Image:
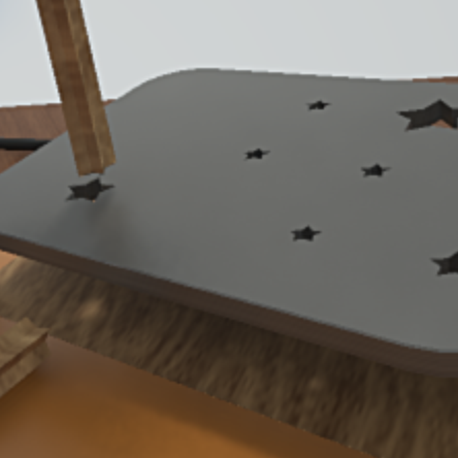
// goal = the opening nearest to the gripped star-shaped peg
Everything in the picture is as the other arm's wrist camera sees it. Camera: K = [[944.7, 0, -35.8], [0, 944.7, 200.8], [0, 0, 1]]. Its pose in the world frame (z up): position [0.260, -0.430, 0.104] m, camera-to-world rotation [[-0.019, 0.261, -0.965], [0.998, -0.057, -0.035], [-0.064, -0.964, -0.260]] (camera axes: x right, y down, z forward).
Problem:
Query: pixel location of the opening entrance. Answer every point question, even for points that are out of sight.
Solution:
(88, 189)
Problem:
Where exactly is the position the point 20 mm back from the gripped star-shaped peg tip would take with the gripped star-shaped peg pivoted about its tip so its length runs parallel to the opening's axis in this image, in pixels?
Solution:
(79, 102)
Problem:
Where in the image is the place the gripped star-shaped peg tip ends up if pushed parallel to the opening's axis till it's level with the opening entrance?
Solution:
(99, 187)
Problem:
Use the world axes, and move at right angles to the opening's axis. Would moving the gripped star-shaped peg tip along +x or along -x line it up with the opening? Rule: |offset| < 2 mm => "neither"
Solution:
neither
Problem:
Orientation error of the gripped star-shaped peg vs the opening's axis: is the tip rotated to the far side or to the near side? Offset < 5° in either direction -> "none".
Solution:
none
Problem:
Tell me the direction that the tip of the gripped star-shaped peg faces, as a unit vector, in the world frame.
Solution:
[-0.18, 0.20, -0.96]
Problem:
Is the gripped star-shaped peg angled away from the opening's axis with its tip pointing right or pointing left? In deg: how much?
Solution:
0°
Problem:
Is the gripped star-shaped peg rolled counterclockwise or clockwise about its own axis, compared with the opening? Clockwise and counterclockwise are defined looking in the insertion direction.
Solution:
counterclockwise
